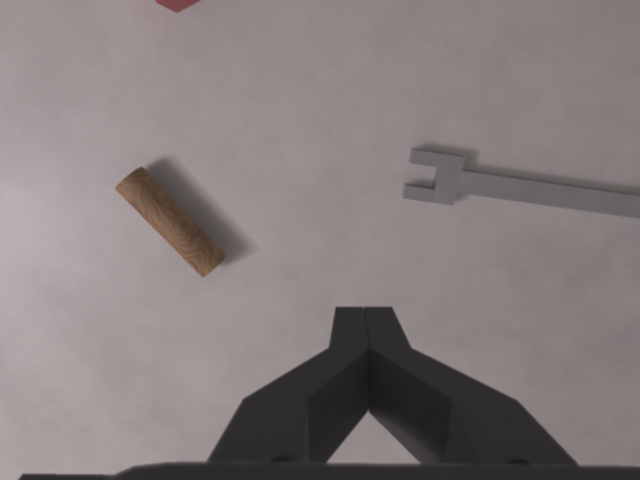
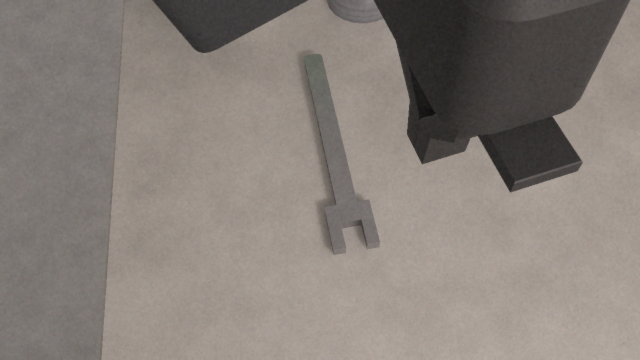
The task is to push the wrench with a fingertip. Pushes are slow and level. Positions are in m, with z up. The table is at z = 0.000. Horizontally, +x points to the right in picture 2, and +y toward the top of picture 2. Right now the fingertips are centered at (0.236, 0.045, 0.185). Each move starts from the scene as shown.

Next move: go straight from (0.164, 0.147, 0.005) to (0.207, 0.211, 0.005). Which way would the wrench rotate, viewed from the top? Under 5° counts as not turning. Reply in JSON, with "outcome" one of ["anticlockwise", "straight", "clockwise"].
{"outcome": "clockwise"}

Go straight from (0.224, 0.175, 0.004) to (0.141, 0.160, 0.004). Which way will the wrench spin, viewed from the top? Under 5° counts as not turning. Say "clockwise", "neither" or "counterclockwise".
counterclockwise

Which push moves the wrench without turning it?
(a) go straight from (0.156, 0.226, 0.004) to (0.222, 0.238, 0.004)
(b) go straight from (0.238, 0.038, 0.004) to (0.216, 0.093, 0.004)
(b)

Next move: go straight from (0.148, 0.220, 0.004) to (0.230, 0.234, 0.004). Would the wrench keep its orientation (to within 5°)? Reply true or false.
false

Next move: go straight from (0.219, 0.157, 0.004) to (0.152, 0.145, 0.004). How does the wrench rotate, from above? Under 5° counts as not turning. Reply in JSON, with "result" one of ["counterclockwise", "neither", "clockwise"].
{"result": "clockwise"}

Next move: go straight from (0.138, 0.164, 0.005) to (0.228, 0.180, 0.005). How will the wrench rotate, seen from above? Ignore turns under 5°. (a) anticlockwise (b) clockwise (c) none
b

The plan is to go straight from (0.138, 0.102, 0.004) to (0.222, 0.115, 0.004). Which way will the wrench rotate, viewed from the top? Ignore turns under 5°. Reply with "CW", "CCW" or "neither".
CCW

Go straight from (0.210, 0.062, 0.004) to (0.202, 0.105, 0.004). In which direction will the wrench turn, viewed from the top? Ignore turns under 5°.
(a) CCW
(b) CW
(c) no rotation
c

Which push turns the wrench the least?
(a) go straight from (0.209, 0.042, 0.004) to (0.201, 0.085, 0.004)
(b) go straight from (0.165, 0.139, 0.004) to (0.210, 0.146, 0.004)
(a)
